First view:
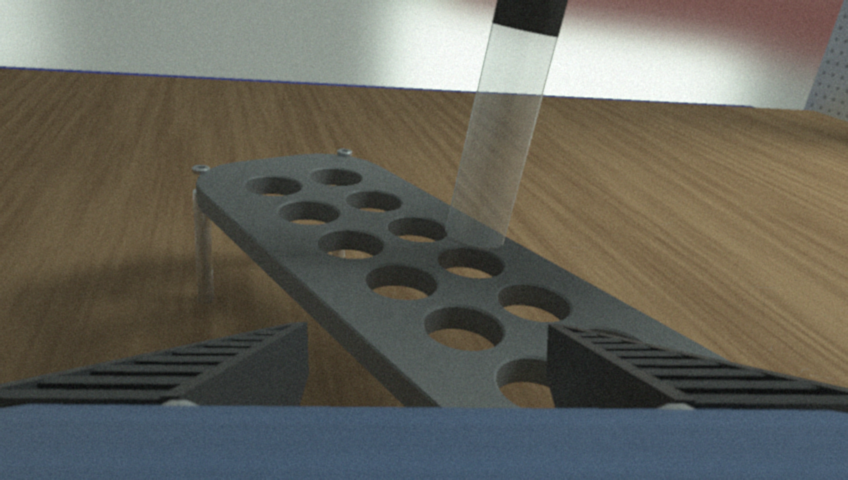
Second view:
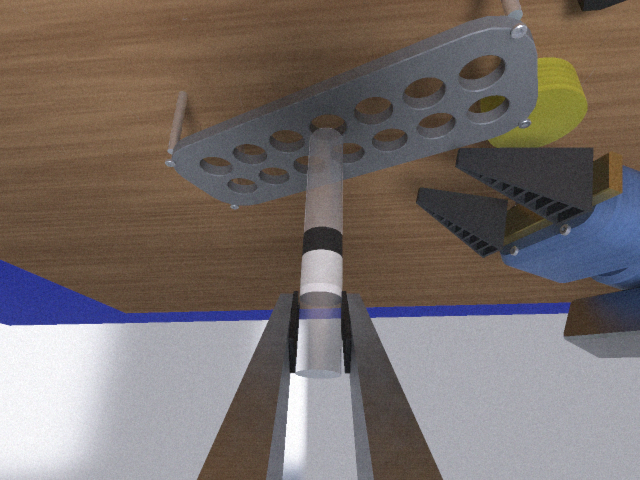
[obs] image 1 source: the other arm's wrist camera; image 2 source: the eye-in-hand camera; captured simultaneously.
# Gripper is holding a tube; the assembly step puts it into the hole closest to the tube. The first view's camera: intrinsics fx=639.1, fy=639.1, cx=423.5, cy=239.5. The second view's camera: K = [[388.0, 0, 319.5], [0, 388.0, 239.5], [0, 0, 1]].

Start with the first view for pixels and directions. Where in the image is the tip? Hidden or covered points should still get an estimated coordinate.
[473, 238]
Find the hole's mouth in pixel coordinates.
[470, 261]
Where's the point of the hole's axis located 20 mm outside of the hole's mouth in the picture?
[483, 185]
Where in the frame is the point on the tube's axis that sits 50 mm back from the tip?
[525, 26]
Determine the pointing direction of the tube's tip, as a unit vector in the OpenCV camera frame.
[-0.19, 0.91, 0.37]
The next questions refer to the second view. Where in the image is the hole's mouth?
[328, 128]
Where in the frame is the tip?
[326, 138]
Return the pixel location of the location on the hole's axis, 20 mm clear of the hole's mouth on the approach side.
[328, 165]
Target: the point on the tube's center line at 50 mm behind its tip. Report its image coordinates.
[322, 238]
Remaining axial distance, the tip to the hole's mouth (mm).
6 mm
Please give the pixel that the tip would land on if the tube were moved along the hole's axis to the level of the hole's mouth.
[326, 128]
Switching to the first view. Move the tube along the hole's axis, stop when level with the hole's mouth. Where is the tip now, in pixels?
[470, 259]
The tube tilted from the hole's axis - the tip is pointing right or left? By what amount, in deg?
left, 4°
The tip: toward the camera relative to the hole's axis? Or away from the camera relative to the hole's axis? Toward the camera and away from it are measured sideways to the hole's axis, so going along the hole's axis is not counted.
away
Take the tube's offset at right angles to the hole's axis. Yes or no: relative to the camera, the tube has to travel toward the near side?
Yes
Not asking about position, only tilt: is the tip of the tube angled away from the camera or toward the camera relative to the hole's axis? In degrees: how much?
toward, 4°
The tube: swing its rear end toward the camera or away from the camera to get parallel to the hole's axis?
toward
